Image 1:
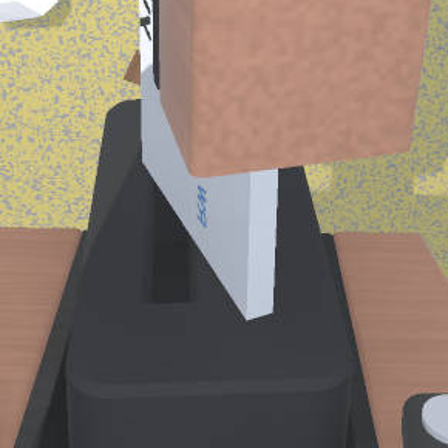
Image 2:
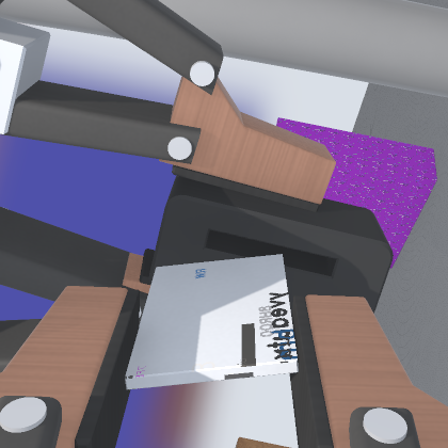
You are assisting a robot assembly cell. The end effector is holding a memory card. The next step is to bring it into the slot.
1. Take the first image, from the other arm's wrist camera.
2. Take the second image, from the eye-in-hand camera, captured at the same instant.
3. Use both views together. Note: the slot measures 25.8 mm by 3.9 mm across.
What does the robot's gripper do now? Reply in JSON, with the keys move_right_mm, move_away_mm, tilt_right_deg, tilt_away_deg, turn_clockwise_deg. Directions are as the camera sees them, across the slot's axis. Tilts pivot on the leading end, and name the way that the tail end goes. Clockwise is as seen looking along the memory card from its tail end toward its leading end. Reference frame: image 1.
{"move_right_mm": -2.5, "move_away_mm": 9.6, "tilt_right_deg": 0, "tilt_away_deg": -1, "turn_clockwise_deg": 20}
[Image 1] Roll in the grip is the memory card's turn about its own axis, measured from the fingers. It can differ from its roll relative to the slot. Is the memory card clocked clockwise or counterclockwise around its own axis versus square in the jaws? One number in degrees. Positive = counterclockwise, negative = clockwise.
9.0
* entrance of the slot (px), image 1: (171, 209)
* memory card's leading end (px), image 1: (198, 228)
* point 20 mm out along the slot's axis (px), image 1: (171, 15)
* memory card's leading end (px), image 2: (220, 265)
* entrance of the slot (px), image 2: (271, 254)
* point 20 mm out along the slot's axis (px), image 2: (275, 310)
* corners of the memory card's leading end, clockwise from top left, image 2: (156, 266), (282, 253), (283, 263), (157, 276)
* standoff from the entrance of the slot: 4.5 mm
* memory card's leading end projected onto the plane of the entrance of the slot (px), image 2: (221, 254)
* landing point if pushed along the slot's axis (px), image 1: (197, 273)
